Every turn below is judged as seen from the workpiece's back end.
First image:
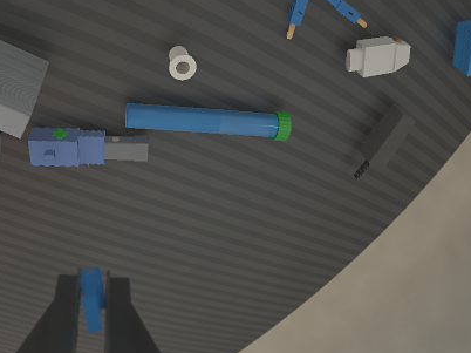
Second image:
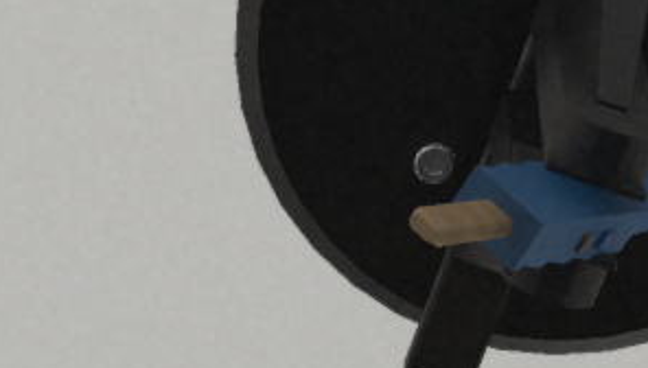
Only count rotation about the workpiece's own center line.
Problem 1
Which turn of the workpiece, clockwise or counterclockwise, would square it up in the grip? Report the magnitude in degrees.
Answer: clockwise, 13°
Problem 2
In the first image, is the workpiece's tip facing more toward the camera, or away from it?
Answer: away
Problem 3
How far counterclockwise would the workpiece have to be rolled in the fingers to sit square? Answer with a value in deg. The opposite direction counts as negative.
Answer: -13
